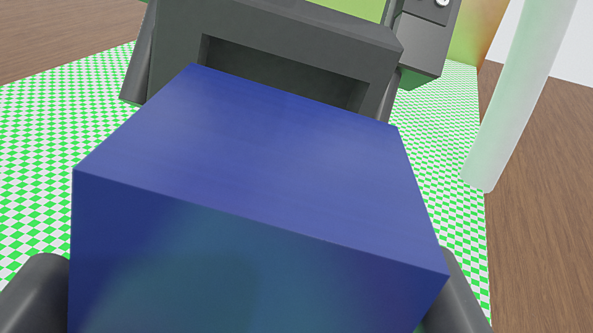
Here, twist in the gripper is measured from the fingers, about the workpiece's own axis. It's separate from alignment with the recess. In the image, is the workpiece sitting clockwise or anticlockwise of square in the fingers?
clockwise

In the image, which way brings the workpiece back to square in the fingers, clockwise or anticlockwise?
anticlockwise

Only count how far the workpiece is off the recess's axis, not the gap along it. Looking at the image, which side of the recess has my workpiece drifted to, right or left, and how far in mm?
Right, 2.8 mm

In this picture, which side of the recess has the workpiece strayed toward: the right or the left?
It has strayed toward the right.

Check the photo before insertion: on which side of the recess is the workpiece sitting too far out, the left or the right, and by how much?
The right, 2.8 mm

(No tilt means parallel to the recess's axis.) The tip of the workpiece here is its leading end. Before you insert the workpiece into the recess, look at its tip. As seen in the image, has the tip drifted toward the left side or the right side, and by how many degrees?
The right side, 4 degrees

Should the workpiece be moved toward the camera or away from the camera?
away from the camera

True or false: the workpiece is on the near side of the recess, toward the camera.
True

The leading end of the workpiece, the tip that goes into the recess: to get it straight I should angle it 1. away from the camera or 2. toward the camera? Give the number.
2

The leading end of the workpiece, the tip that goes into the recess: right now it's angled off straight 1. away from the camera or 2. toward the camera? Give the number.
1
